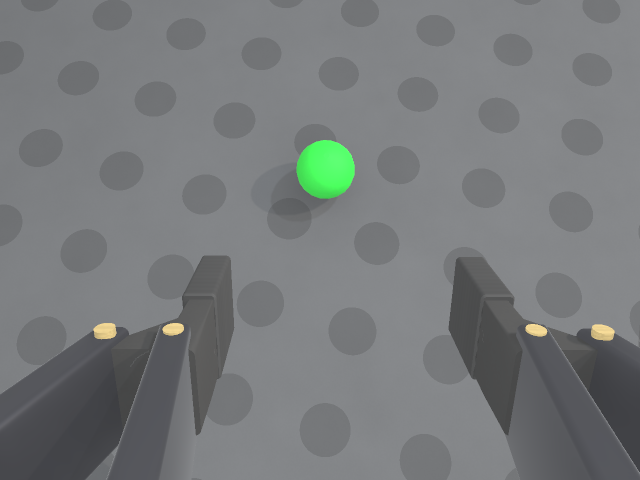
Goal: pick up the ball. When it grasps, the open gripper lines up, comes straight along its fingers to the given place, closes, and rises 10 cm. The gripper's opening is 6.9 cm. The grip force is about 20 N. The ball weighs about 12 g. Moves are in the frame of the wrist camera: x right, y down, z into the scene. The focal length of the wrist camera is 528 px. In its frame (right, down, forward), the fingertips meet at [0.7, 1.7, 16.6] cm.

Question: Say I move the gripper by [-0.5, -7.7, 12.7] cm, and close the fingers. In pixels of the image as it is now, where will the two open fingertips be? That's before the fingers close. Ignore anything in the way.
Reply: [262, 131] and [386, 132]

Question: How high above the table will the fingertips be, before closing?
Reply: 3.7 cm

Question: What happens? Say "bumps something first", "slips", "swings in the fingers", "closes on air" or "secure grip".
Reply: slips

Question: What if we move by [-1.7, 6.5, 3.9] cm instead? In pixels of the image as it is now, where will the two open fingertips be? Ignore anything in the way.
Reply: [205, 451] and [382, 451]

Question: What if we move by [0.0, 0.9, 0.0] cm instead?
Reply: [232, 321] and [451, 322]

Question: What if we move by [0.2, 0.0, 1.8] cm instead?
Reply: [246, 288] and [444, 289]

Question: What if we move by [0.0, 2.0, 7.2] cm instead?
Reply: [259, 320] and [411, 321]

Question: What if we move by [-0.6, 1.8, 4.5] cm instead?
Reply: [236, 328] and [408, 328]
